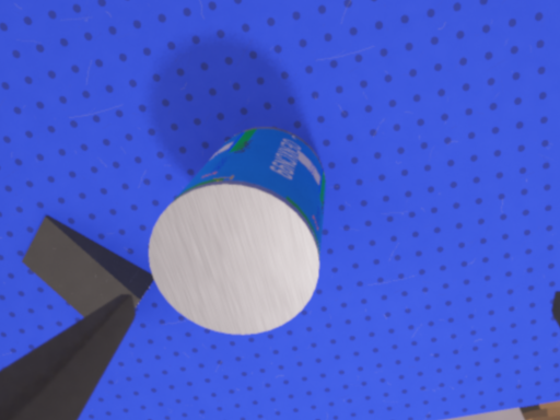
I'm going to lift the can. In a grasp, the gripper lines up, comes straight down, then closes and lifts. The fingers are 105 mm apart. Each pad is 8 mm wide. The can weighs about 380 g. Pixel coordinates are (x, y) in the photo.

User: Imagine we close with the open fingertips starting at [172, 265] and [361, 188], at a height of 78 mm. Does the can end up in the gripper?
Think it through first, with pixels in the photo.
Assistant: Way in: clear.
The fingers overlap it by 32 mm from their tips.
Width at the pads: 73 mm
Once gripped, the pads press on it head-on.
Weight: about 380 g
Center of mass: [254, 216], 2 mm horizontally from the middle of where it's gripped
The pads can hold that.
Answer: Yes.
